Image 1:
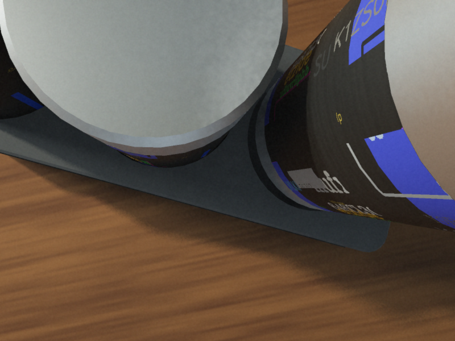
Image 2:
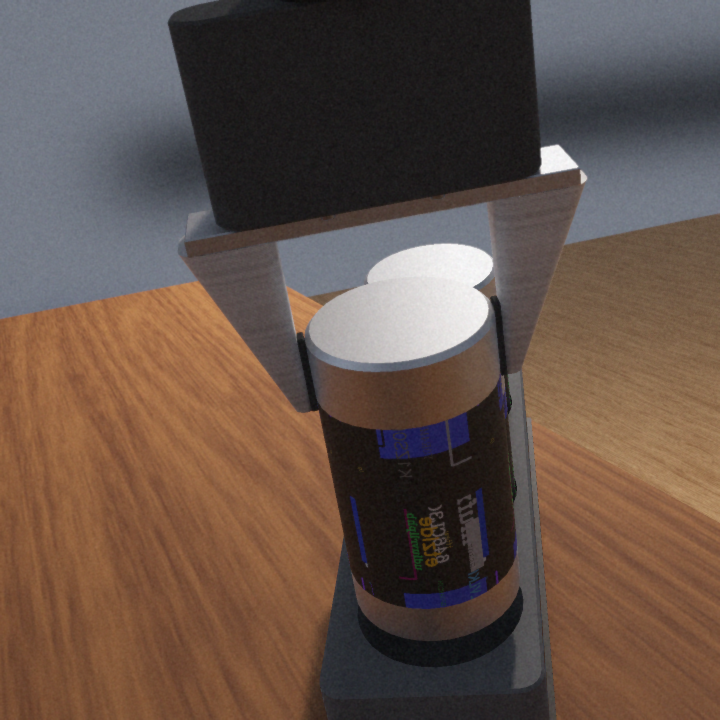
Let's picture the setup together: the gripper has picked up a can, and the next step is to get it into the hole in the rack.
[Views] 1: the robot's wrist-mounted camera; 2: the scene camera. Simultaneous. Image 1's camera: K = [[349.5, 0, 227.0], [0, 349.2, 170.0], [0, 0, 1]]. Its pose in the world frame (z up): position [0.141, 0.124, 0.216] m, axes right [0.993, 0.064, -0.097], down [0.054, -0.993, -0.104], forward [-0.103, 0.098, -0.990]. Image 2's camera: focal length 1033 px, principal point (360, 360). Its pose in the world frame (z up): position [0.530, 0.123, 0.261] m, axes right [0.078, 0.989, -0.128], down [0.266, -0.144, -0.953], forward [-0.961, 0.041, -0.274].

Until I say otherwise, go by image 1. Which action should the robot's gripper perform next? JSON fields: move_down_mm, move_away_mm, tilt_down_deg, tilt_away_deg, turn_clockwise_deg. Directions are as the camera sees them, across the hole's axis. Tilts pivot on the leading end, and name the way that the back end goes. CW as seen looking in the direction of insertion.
{"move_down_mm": 0.4, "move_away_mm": -0.2, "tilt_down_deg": 0, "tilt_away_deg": 0, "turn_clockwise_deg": 0}
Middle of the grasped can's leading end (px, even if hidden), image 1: (326, 135)
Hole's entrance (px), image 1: (317, 140)
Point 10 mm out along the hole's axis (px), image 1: (326, 137)
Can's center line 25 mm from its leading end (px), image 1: (355, 126)
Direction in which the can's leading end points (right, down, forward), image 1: [-0.13, 0.05, 0.99]
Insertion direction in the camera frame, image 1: [-0.13, 0.04, 0.99]
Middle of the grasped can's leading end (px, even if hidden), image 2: (437, 583)
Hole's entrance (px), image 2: (439, 604)
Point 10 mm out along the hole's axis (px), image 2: (436, 585)
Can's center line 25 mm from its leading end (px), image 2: (430, 534)
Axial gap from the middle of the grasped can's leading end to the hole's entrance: 10.5 mm
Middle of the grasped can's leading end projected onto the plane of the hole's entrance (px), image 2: (440, 604)
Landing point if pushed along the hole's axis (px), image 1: (317, 139)
